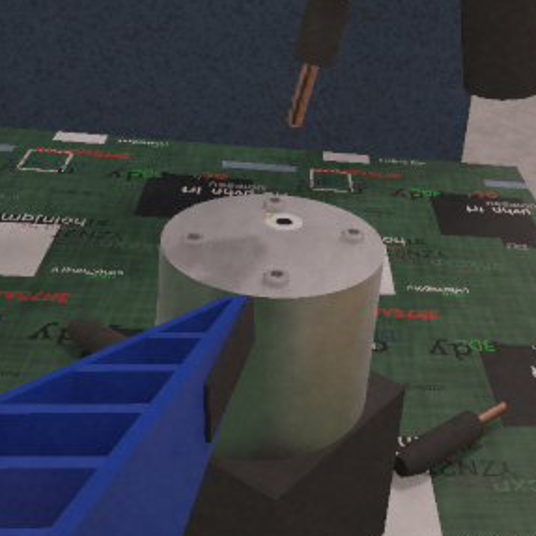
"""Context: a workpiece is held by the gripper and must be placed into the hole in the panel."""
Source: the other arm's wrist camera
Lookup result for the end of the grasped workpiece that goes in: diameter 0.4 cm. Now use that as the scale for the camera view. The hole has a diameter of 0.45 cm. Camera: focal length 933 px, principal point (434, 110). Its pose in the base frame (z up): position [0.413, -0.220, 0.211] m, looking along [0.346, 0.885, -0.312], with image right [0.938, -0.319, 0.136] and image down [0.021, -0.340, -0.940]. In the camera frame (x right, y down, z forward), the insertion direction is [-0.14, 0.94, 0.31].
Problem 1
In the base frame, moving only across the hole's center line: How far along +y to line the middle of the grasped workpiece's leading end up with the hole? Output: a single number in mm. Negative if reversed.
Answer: +0.1

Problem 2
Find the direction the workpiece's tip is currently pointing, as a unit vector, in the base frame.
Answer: [-0.19, 0.00, -0.98]

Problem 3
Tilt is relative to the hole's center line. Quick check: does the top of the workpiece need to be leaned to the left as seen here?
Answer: Yes.

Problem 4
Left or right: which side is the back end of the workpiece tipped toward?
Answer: Right

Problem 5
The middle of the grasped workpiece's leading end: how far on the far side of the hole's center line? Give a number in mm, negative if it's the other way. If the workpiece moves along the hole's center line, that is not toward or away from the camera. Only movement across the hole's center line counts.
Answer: -0.1

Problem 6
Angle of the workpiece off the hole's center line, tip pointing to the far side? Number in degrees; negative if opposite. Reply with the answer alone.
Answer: -2

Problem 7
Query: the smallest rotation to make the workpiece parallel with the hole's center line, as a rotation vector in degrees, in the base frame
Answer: [0, -11, 0]

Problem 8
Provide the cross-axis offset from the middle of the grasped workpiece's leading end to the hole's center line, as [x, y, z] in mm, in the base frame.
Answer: [0.2, 0.1, 0.0]

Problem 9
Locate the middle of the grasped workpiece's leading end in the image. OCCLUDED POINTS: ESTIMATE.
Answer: (292, 125)

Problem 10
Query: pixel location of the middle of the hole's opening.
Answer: (284, 221)

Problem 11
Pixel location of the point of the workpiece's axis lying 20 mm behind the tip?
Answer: (314, 52)

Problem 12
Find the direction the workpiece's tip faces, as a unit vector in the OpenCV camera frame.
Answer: [-0.31, 0.92, 0.24]

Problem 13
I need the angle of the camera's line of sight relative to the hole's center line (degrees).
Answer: 64

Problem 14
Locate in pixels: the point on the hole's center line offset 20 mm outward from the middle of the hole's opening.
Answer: (290, 152)

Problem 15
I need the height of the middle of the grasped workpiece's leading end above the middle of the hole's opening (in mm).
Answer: 27.7

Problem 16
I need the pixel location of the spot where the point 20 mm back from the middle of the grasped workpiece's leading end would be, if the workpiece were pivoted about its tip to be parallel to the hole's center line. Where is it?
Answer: (300, 50)

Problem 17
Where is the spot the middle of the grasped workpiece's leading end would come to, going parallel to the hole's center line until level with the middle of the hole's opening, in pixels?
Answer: (283, 222)
